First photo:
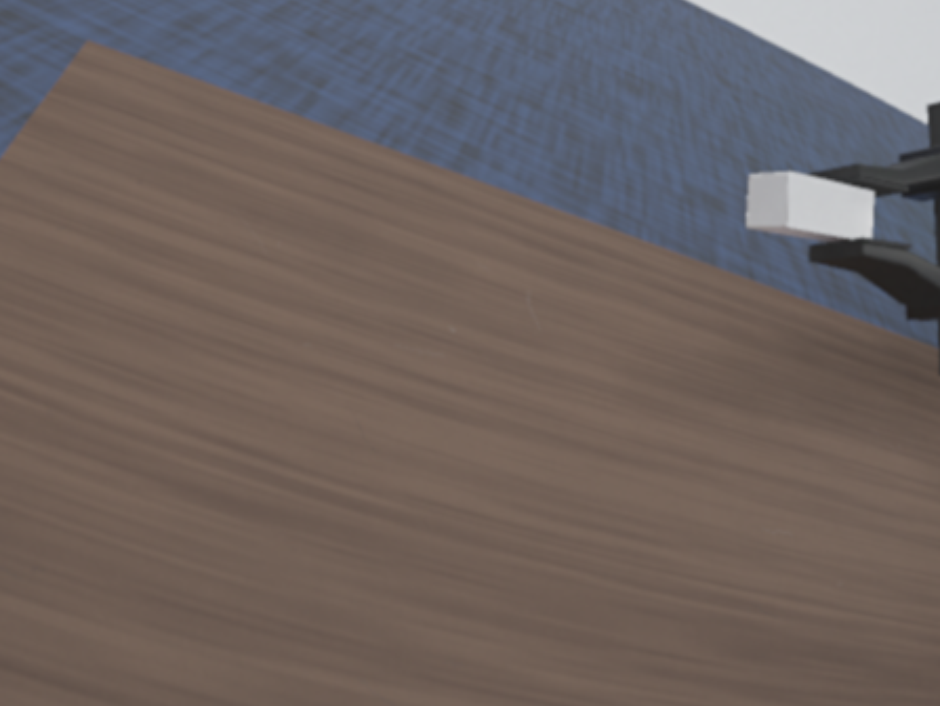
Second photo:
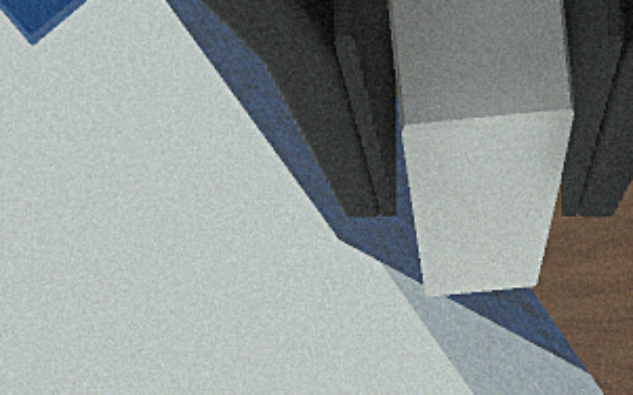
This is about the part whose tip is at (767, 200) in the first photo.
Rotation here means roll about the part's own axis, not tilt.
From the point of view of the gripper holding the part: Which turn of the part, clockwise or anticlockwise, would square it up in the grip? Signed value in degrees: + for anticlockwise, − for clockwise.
-6
